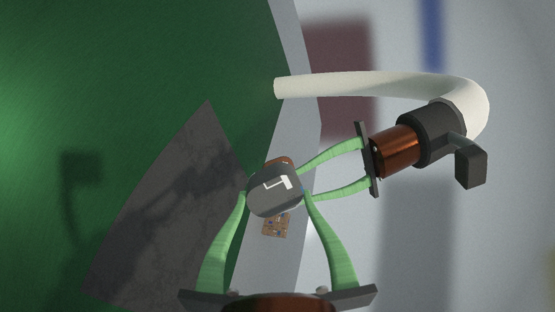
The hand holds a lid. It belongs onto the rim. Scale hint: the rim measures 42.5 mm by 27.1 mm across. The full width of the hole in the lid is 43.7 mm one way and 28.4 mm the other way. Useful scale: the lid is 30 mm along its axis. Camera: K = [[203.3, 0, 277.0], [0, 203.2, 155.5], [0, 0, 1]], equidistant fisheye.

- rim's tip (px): (280, 200)
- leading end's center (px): (272, 181)
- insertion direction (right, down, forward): [-0.02, -0.25, 0.97]
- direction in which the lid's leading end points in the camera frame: [-0.10, -0.33, 0.94]
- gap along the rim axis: 0.33 cm
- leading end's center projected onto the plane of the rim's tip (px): (272, 179)
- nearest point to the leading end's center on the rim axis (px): (280, 202)
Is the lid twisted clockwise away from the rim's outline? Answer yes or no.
No
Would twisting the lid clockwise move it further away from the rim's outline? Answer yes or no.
No
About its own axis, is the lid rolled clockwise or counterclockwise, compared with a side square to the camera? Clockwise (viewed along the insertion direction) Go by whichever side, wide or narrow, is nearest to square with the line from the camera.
counterclockwise
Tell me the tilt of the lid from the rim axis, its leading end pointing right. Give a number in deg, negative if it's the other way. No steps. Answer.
-4
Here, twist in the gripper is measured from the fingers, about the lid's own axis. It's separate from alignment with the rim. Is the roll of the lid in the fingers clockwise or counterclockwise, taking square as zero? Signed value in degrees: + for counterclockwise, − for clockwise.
+25
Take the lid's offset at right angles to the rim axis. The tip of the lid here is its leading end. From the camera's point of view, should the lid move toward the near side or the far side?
Toward the far side.
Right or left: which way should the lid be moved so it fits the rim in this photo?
right
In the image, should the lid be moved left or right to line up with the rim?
Right
